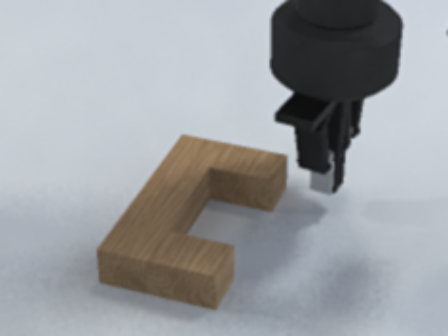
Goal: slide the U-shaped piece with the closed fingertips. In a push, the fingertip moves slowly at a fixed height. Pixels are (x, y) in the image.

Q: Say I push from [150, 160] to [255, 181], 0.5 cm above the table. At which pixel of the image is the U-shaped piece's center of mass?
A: [187, 213]

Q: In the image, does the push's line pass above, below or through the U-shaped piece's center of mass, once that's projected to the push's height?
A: Above it

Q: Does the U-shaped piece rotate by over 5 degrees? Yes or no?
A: Yes
